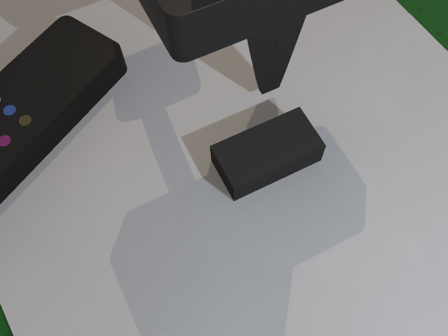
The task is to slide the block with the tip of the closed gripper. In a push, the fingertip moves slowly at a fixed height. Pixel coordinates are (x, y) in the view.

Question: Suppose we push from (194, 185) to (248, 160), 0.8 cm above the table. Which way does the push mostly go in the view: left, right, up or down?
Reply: right

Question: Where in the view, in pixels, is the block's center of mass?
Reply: (267, 153)

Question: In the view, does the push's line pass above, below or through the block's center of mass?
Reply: Through it

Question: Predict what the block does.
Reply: It slides along with almost no turn.
